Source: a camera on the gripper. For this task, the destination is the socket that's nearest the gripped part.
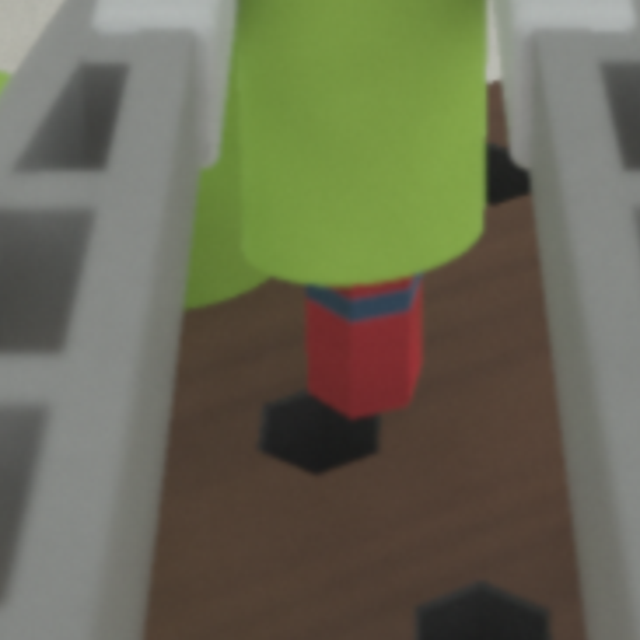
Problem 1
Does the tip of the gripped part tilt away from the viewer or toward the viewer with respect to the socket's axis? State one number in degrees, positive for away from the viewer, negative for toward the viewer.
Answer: 0
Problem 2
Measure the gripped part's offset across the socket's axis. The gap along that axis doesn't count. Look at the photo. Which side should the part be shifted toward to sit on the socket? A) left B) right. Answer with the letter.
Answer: A
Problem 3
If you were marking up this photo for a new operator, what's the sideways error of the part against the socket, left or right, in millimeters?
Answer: Right, 3 mm
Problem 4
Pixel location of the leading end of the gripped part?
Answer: (364, 381)
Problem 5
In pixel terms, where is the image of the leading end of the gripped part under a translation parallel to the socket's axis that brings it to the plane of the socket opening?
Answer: (364, 447)
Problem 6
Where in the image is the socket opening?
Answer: (319, 428)
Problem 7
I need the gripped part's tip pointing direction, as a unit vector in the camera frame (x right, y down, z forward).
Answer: [0.00, 0.93, 0.38]
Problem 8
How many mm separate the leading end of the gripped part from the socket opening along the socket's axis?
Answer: 6 mm
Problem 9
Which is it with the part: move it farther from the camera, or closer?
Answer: Move it farther from the camera, 2 mm.
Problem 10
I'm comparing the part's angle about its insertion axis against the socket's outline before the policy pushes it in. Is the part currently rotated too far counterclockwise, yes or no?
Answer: No.
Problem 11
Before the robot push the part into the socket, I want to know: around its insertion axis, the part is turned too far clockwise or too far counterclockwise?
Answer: Too far clockwise
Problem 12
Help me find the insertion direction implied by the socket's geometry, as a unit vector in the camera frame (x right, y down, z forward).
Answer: [0.00, 0.93, 0.38]
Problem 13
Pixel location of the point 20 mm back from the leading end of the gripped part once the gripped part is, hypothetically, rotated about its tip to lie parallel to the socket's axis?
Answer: (364, 154)
